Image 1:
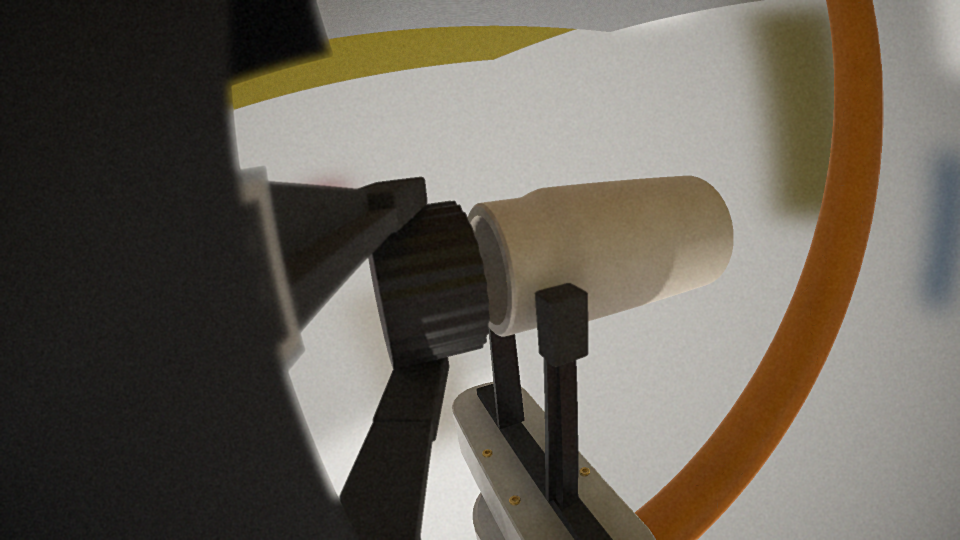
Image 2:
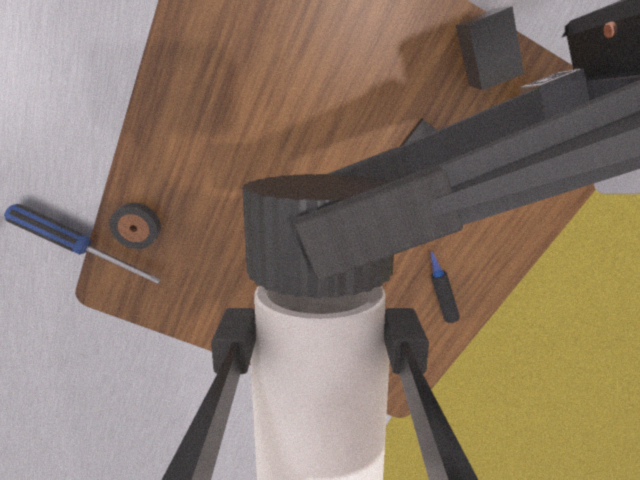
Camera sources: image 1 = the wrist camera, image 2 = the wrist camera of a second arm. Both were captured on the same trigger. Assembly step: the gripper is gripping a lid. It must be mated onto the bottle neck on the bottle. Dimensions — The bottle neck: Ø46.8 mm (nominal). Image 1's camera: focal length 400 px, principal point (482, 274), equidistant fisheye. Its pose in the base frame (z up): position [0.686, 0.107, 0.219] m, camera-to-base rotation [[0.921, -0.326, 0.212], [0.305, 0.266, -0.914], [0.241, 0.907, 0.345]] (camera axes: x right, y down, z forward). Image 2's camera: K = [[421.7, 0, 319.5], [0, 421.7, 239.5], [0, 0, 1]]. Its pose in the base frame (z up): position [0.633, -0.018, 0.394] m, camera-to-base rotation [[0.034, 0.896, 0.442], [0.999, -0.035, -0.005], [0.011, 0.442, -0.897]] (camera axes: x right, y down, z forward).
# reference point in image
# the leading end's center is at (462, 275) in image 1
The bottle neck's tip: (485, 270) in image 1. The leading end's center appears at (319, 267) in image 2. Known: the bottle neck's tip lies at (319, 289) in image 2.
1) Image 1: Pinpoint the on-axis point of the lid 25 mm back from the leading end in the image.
(389, 289)
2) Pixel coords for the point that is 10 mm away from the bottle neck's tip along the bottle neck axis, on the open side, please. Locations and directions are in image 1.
(457, 276)
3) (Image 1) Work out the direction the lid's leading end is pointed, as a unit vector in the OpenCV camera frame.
[0.94, -0.19, 0.30]
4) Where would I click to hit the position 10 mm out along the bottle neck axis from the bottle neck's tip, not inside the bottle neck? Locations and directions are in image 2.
(319, 263)
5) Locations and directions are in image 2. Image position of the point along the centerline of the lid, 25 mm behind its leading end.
(319, 198)
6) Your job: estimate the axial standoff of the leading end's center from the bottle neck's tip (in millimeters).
8.4 mm
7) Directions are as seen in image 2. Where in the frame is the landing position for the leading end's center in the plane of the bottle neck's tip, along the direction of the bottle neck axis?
(319, 289)
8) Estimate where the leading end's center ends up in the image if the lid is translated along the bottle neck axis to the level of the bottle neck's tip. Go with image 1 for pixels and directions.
(485, 270)
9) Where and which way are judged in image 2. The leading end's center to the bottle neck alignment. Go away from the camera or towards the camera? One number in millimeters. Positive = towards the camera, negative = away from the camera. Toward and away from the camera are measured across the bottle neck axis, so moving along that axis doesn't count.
0.0
